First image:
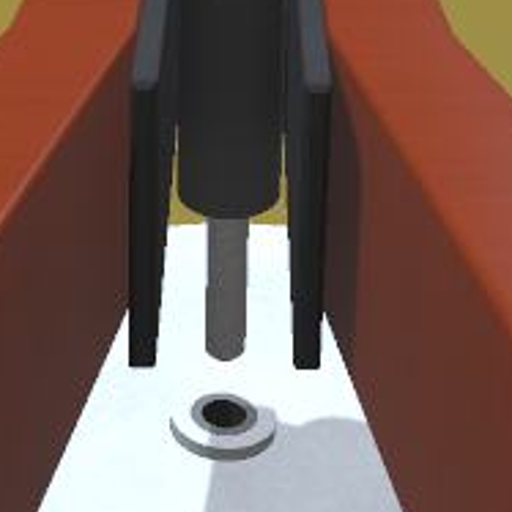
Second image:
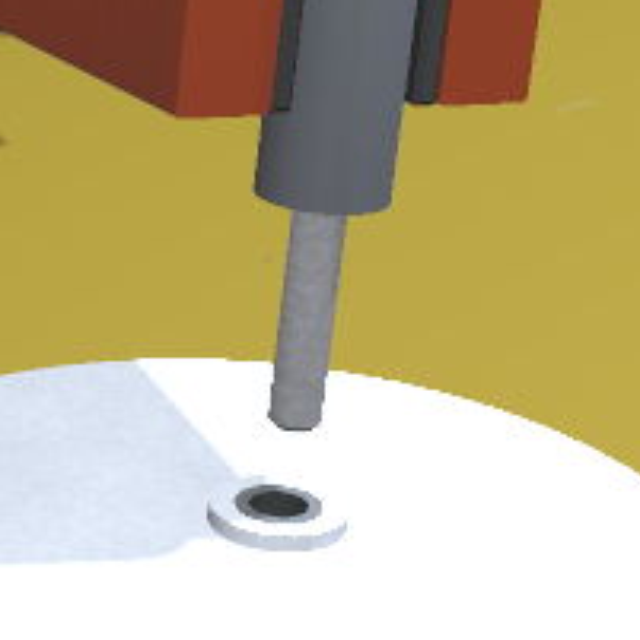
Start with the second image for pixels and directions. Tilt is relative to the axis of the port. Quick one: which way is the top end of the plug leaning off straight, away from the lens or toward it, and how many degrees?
Away from the lens, 5°

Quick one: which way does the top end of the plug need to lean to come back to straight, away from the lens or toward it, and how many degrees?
Toward the lens, 5°
